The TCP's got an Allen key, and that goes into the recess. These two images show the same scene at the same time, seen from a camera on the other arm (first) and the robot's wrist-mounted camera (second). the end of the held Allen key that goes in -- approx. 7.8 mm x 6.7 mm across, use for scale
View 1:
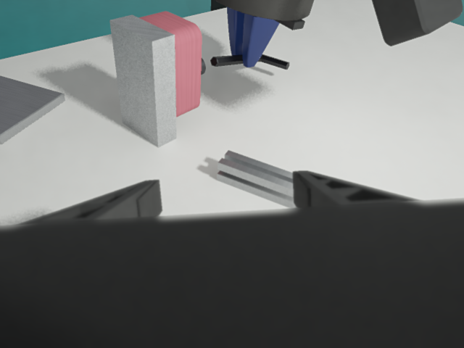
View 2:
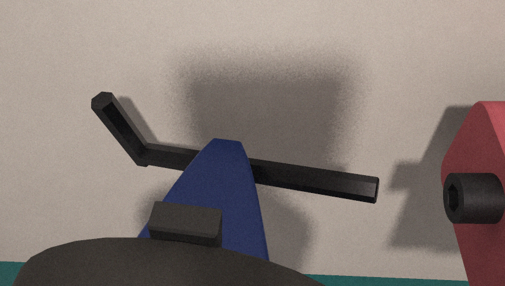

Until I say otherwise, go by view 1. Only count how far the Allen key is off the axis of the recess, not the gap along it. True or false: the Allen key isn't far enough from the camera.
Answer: False
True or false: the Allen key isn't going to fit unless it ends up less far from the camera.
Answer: True
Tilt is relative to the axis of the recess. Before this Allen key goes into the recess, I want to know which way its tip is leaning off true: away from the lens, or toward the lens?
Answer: Toward the lens
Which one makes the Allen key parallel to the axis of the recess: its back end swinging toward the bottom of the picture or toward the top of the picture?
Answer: up
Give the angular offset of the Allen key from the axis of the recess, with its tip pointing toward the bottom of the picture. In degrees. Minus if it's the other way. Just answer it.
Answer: -8.2
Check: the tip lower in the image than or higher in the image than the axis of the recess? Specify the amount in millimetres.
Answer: lower, 1.6 mm
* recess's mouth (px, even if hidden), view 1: [199, 65]
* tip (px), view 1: [213, 61]
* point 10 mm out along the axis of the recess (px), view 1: [208, 61]
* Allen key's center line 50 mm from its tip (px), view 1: [244, 58]
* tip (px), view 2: [377, 190]
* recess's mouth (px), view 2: [452, 198]
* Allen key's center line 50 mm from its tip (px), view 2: [221, 165]
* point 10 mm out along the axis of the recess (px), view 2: [415, 197]
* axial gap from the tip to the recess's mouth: 19.1 mm
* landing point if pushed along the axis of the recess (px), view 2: [445, 191]
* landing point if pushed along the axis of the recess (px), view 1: [195, 68]
